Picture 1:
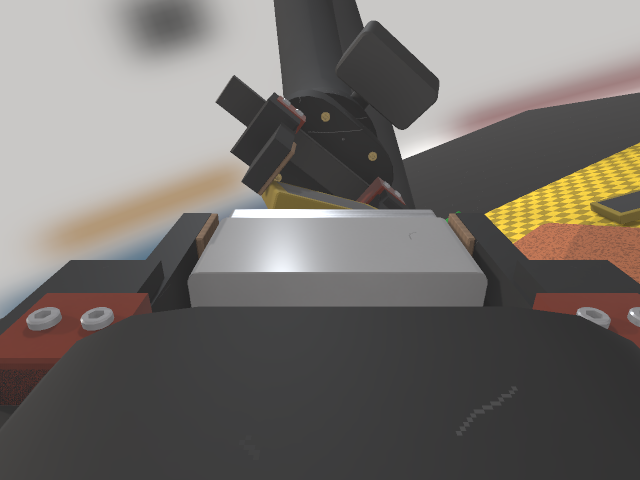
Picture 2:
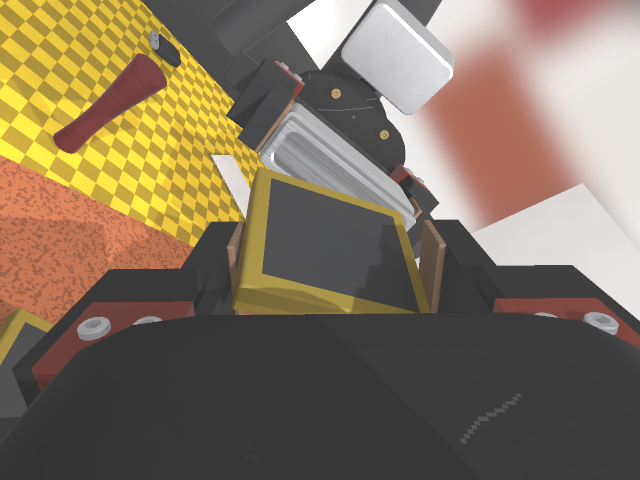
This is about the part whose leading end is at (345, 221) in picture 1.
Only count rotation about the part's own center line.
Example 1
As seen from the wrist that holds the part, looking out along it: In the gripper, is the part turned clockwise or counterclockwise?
Clockwise

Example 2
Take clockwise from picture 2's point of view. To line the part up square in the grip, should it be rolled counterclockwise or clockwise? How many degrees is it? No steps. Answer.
Counterclockwise, 22.7 degrees

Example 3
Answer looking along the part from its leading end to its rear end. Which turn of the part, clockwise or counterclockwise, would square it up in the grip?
Clockwise
